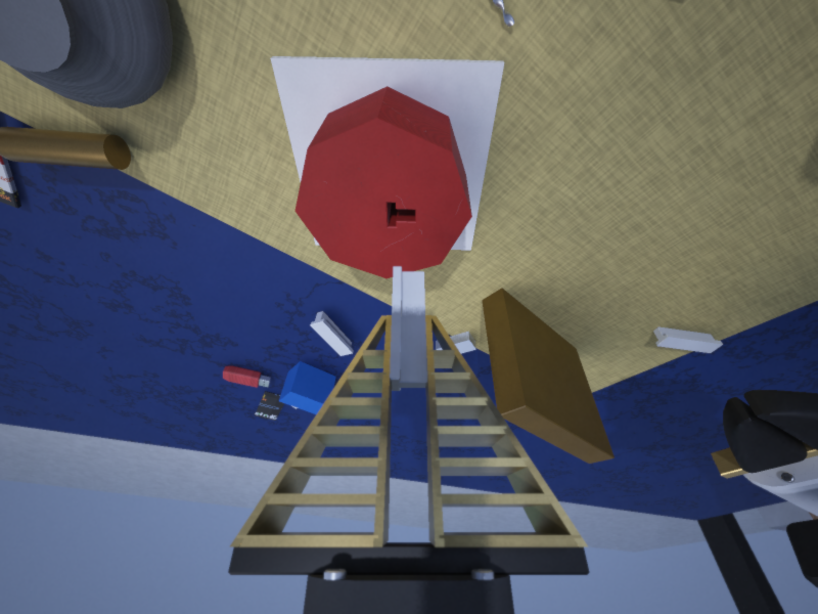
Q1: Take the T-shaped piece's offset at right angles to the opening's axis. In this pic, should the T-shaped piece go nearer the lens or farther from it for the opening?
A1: Nearer
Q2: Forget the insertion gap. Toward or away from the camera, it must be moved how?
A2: Toward the camera
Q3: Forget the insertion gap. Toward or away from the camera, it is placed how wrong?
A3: Too far away from the camera
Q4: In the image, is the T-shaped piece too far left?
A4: No
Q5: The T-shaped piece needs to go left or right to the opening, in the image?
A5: Left
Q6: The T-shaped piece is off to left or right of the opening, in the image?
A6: Right
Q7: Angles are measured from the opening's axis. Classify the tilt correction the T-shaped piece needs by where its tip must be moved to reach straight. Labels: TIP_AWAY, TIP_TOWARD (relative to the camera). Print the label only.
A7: TIP_AWAY
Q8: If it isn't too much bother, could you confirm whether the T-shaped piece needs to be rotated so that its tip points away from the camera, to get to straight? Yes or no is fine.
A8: Yes
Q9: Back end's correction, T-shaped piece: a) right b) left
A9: b
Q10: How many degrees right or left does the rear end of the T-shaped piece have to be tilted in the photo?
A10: 3.4° left.
